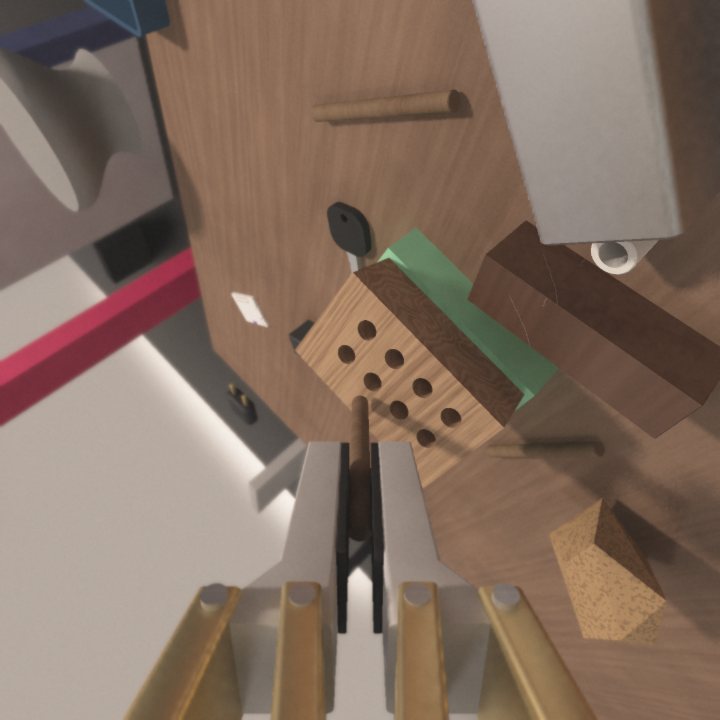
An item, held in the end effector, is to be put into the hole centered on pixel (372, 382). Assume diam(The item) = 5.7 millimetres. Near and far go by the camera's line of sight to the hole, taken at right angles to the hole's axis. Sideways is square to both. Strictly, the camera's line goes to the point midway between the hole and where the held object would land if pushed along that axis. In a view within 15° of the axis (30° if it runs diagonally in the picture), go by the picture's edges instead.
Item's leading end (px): (360, 402)
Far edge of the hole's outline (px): (366, 387)
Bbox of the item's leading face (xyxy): [351, 395, 368, 409]
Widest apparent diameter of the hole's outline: 21 px
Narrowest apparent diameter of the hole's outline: 16 px
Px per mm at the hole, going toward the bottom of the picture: 2.9
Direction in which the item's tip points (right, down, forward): [0.00, -0.41, 0.91]
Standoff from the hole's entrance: 3.4 mm
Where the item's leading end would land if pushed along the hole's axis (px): (364, 398)
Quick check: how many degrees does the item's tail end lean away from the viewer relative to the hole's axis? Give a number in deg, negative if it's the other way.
-21.6
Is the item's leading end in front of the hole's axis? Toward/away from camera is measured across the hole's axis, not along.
No
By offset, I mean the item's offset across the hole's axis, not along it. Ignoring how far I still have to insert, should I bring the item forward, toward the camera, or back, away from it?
I should bring it forward.
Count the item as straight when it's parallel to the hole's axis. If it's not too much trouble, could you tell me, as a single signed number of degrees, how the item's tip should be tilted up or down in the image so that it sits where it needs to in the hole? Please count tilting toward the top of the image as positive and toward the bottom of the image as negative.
-21.5°
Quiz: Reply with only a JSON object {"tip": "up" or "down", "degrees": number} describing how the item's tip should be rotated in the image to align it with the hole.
{"tip": "down", "degrees": 21.5}
